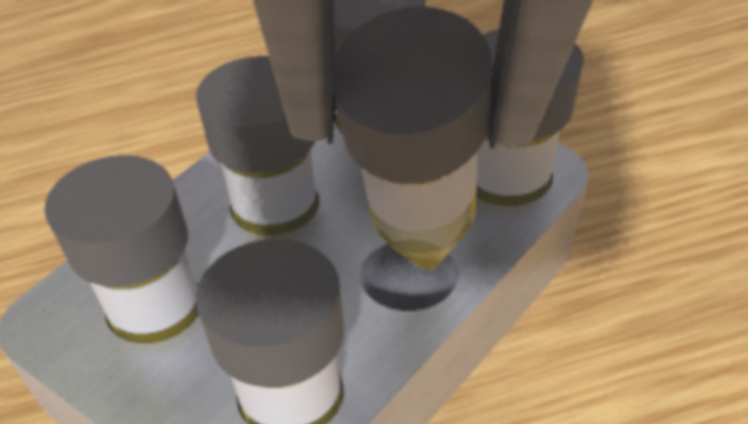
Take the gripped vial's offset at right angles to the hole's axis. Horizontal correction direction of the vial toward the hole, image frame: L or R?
L

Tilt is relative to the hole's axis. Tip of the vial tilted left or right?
Right

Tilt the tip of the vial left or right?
Left

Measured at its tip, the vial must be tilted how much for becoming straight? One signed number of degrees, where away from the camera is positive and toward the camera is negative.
-13°
